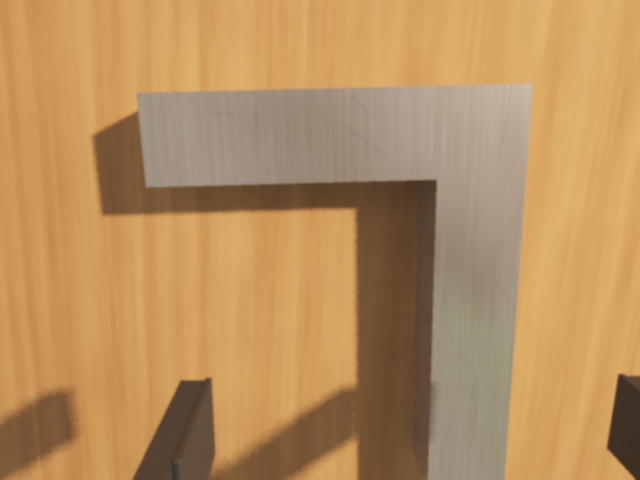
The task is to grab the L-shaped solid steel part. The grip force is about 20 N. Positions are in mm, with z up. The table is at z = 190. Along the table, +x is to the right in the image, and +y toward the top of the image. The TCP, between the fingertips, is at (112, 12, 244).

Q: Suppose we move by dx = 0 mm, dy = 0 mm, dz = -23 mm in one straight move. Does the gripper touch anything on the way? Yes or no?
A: No
